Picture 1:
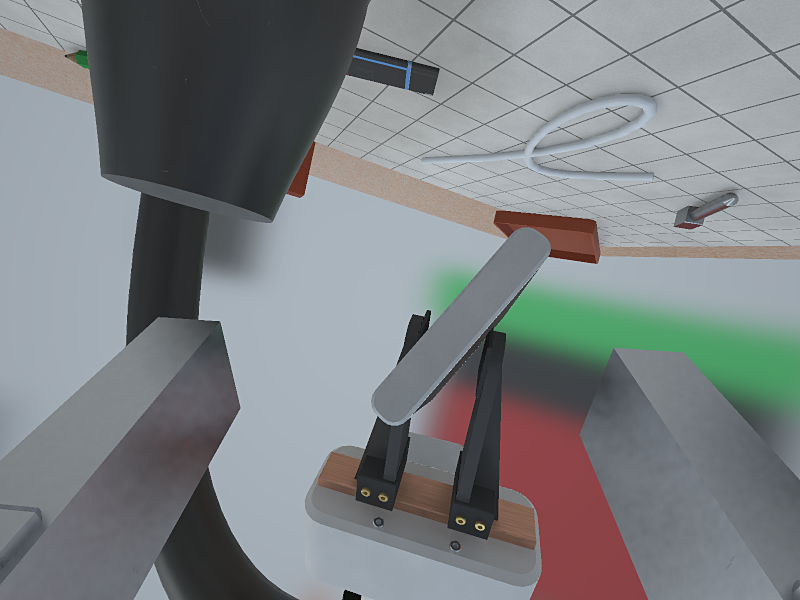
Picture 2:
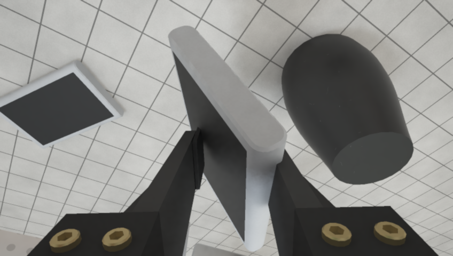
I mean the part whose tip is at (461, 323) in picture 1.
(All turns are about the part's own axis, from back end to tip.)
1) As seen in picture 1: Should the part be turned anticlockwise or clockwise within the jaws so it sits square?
anticlockwise
